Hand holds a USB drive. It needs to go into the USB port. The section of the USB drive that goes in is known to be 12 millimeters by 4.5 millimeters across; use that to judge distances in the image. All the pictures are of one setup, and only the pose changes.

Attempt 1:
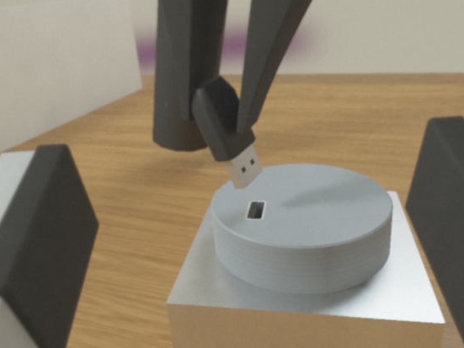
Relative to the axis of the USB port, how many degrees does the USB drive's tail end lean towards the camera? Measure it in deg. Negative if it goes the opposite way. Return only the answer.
-1
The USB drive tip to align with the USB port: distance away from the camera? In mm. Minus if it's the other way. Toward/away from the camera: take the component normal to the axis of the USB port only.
-2.6
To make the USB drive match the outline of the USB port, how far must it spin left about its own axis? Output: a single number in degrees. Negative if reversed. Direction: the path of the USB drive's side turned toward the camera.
-29
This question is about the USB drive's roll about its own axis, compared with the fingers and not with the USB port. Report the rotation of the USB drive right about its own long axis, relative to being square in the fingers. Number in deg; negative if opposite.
-18
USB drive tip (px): (249, 180)
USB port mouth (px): (256, 210)

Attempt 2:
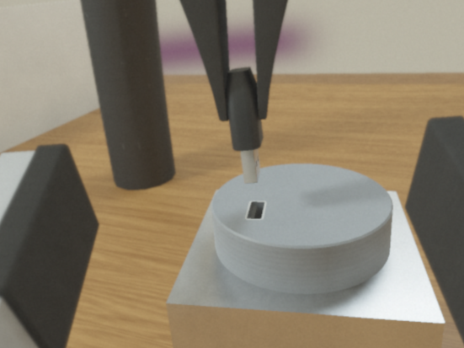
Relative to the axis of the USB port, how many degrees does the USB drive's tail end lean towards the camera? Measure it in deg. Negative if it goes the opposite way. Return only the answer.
-5
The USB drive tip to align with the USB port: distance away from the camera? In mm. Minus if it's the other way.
-1.4
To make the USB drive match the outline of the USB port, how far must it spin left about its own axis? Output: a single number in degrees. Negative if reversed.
+2
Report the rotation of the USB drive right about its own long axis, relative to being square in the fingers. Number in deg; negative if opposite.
-3
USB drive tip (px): (252, 177)
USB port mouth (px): (256, 210)

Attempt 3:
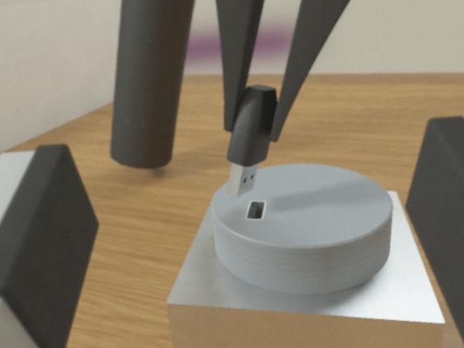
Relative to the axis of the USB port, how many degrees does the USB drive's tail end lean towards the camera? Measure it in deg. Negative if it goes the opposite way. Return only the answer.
-3
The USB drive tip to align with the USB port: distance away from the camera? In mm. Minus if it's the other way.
-1.2
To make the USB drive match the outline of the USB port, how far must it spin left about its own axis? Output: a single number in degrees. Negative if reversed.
-21
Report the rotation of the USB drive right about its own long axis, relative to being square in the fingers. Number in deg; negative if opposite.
-21
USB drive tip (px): (239, 191)
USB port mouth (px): (256, 210)

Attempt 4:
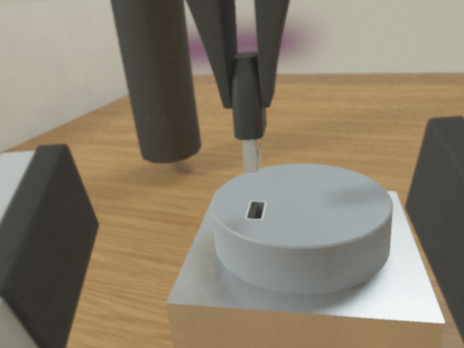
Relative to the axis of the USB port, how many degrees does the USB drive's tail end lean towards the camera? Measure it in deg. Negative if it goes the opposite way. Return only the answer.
0
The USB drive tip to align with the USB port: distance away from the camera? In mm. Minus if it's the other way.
0.0
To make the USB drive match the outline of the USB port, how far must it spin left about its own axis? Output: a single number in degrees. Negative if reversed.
0
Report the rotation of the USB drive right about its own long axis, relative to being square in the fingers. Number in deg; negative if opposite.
0
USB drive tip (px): (253, 165)
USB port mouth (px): (256, 210)

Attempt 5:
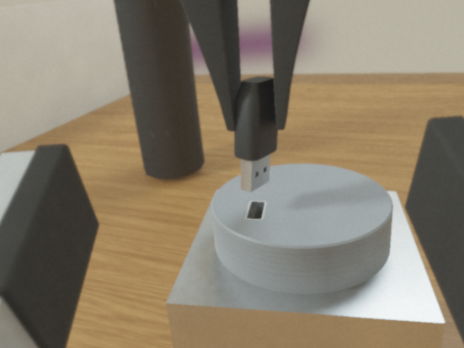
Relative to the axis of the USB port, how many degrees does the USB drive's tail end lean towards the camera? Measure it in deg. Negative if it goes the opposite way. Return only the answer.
-2
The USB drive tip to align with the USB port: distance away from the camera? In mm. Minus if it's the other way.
-1.5
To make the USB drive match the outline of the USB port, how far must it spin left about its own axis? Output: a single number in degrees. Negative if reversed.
-26
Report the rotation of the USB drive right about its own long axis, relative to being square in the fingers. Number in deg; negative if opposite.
-26
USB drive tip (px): (255, 185)
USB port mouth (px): (256, 210)

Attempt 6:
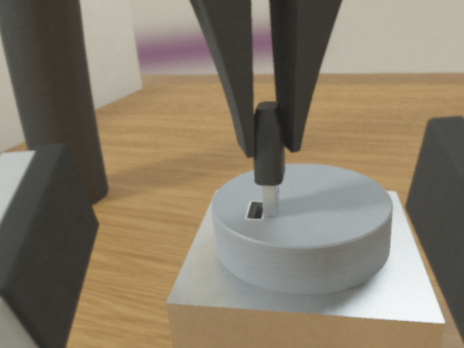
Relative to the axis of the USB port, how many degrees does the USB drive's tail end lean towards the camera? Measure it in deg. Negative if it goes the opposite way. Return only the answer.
-2
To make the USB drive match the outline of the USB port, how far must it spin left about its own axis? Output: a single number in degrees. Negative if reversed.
-1
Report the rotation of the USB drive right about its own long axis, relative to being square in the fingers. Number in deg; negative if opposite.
-20
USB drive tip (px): (271, 208)
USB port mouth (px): (256, 210)

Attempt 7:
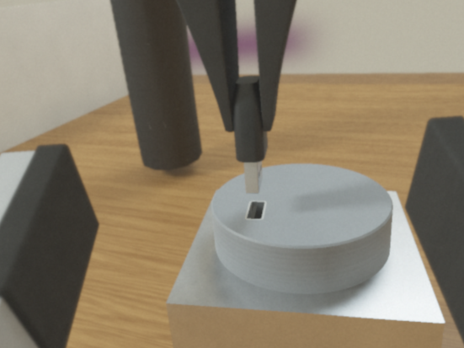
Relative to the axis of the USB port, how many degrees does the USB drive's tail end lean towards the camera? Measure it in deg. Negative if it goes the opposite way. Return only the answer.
0
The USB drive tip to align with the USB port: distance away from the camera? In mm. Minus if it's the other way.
0.0
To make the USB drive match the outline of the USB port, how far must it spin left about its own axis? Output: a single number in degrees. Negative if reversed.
0
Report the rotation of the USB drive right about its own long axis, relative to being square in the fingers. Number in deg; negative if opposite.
0
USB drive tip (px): (254, 185)
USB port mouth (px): (256, 210)

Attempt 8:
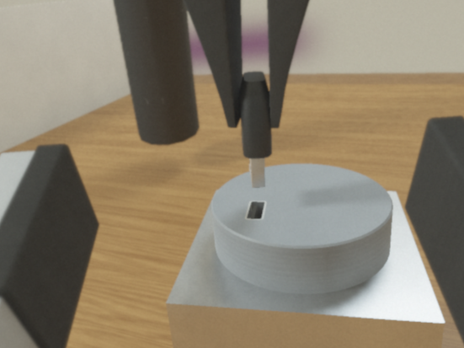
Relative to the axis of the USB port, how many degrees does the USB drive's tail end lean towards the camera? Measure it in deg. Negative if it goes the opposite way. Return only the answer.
+4
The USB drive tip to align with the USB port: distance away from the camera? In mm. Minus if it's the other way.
-3.2
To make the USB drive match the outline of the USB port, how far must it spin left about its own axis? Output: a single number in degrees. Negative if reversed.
+11
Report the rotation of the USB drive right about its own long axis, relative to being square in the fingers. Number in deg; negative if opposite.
+11
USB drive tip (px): (257, 179)
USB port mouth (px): (256, 210)
